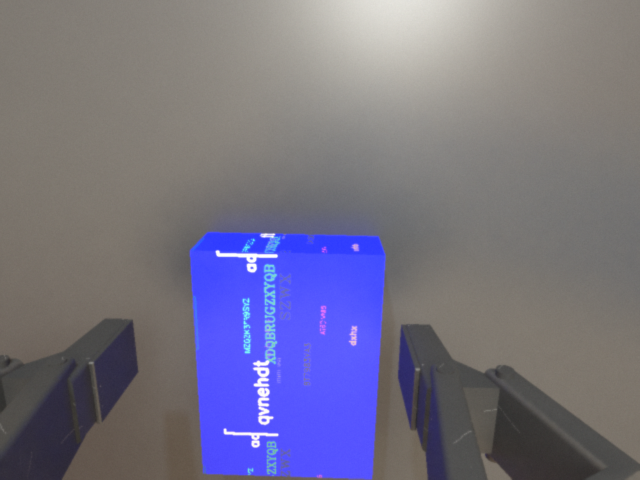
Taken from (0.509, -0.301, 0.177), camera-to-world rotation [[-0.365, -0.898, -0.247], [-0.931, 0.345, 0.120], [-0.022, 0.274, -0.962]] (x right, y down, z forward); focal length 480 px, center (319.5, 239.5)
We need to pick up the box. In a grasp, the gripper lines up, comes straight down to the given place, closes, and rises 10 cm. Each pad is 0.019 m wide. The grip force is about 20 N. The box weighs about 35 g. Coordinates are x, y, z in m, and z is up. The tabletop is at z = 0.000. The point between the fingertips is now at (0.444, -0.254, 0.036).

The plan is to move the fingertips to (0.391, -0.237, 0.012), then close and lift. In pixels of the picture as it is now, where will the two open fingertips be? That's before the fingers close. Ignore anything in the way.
(182, 440) and (394, 445)

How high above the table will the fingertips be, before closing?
0.012 m

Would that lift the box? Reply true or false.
true
